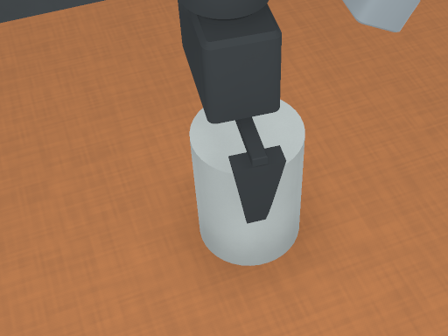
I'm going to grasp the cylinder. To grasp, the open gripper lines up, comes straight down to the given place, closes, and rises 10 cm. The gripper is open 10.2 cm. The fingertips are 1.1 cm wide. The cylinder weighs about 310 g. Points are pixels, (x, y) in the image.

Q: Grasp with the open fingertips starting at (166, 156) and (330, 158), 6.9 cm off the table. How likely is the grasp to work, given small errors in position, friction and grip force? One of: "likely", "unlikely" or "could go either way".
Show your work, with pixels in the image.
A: Way in: clear.
The fingers overlap it by 2.2 cm from their tips.
Width at the pads: 6.8 cm
Once gripped, the pads press on it head-on.
Weight: about 310 g
Center of mass: (248, 180), 0.2 cm horizontally from the middle of where it's gripped
The pads can hold that.
Answer: likely
